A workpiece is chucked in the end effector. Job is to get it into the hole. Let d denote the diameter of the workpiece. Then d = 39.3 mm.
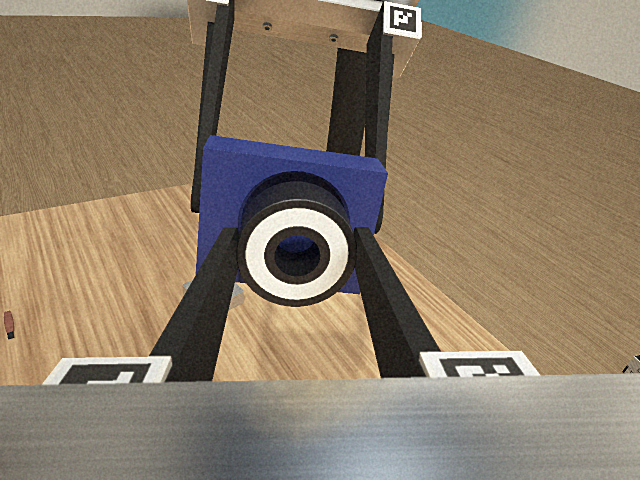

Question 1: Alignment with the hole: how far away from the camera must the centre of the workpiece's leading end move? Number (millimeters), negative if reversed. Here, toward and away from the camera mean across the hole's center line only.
0.0
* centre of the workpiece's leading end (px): [295, 233]
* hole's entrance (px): [294, 225]
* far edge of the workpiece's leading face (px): [299, 281]
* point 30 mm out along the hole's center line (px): [297, 263]
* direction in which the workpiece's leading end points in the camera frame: [-0.08, -0.43, 0.90]
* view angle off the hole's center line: 24°
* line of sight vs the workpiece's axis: 25°
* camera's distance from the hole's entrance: 17.5 cm
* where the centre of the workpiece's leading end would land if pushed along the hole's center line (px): [294, 225]
